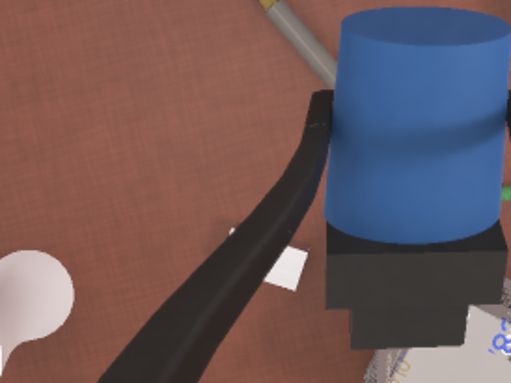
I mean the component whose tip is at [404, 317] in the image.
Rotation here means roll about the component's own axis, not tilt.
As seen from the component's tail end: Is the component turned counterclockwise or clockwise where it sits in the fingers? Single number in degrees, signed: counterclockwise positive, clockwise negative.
+6

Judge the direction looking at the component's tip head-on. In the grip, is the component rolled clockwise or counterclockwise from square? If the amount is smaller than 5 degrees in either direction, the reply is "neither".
Clockwise

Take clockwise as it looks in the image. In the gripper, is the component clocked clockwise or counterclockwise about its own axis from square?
Counterclockwise

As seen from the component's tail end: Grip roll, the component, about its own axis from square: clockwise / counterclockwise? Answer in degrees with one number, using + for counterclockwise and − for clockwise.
+6
